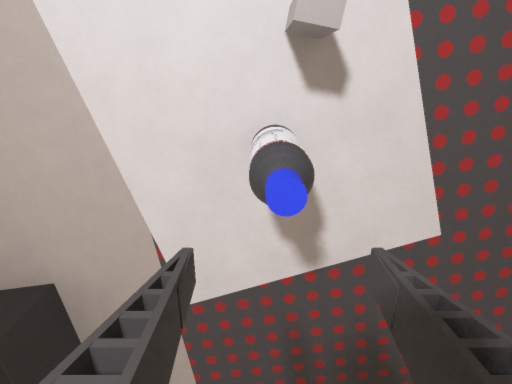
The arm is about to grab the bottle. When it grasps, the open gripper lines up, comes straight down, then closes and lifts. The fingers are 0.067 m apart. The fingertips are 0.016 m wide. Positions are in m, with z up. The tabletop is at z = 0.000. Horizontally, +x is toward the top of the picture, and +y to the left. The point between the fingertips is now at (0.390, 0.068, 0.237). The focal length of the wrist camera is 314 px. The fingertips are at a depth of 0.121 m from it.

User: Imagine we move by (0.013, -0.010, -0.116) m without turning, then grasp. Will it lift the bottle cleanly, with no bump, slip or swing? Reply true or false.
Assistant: false
